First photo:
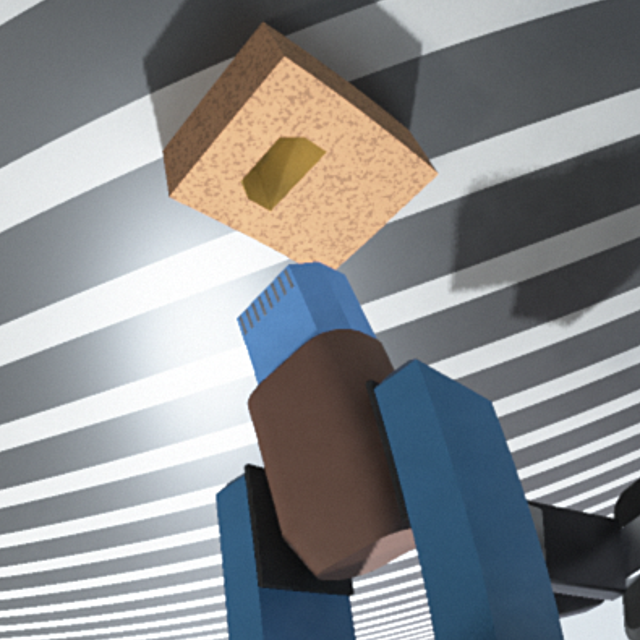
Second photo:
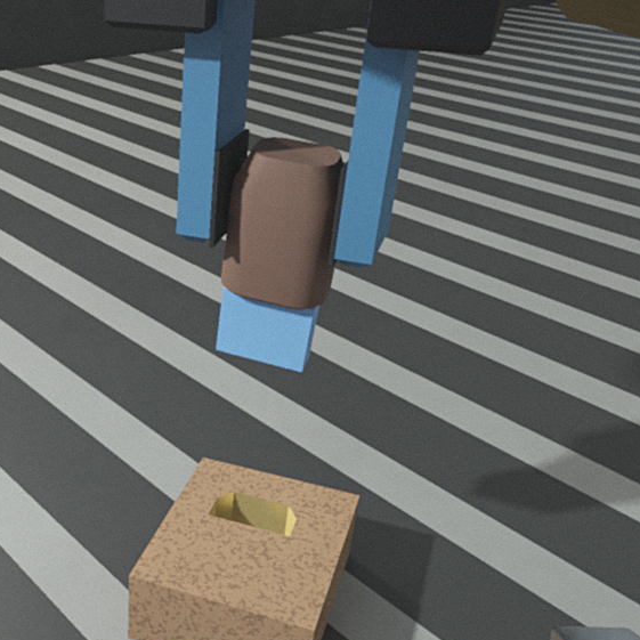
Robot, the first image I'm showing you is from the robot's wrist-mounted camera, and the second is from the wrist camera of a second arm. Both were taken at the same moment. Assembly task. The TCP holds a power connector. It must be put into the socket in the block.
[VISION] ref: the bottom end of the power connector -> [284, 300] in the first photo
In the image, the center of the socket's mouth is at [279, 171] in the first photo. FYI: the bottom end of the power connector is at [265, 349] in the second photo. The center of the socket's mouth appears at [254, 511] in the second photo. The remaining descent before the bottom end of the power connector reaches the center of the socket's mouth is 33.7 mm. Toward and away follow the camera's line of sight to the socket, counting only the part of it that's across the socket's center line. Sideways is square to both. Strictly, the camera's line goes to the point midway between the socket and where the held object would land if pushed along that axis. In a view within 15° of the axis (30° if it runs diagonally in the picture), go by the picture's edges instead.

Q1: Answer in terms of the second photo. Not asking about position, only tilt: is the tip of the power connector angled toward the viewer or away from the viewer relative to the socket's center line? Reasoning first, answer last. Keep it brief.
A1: If it were straight, the power connector would be seen about 63° from end-on
It's seen about 58° from end-on
Its rear end leans 63 - 58 = 5° toward the viewer, so its tip points away from the viewer
Final answer: away
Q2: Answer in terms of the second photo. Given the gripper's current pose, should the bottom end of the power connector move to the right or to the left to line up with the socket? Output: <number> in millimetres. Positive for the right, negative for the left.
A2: 1.3
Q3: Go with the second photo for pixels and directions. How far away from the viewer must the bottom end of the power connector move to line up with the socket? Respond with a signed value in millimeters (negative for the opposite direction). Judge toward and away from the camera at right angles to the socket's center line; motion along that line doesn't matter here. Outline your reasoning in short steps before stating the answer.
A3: The second photo: tip at [265, 349], socket at [254, 511]
The first photo: tip at [284, 300], socket at [279, 171]
Let g be the gap along the axis, d the offset away from the second photo's camera, and s the offset to the right in the second photo
s ≈ -1.3 mm
In the second photo it looks 30.8 mm out along the axis: 0.8 g + 0.61 d = 30.8
In the first photo it looks 17.6 mm out along the axis: 0.61 g - 0.56 d - 0.56 s = 17.6
Solving: g = 33.6 mm, d = 6.5 mm
Final answer: -6.5
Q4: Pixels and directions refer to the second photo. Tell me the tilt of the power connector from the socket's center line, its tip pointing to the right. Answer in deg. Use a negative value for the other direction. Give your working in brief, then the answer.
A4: Tip at [265, 349]
30 mm back along its center line: [288, 201]
If it were straight, that would be at [281, 195]
The difference has a component of 8.1 px to the right
At about 5.9 px/mm, that's 8.1 / 5.9 = 1.4 mm
Its rear end leans asin(1.4 / 30) = 3° that way, so its tip points to the left
Final answer: -3
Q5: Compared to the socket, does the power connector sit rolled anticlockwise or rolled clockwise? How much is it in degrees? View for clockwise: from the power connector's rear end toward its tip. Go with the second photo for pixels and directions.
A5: 0°
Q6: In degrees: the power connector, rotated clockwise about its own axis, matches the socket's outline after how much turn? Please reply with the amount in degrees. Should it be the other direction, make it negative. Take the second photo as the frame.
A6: 0
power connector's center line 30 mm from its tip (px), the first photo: [354, 487]
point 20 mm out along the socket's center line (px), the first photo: [305, 242]
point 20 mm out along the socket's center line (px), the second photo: [263, 428]
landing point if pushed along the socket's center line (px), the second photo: [250, 491]
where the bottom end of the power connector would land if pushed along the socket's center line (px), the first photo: [244, 166]
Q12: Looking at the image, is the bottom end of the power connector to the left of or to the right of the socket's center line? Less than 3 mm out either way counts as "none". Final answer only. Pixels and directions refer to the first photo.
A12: left
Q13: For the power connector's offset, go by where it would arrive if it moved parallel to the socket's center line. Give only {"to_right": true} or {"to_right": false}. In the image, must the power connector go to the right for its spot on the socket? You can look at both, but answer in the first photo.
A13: {"to_right": true}
